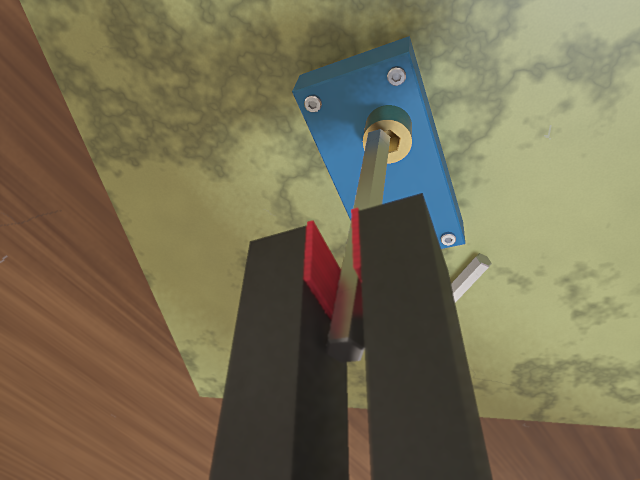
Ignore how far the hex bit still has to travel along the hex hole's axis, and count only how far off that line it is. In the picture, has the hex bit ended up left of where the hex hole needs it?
Yes

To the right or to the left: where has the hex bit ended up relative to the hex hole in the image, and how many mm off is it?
To the left, 3 mm

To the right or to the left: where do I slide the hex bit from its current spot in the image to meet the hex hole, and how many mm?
To the right, 3 mm

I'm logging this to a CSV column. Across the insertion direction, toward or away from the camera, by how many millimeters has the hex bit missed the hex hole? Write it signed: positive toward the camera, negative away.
3

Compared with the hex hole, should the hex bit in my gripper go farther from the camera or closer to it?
It should go farther from the camera.
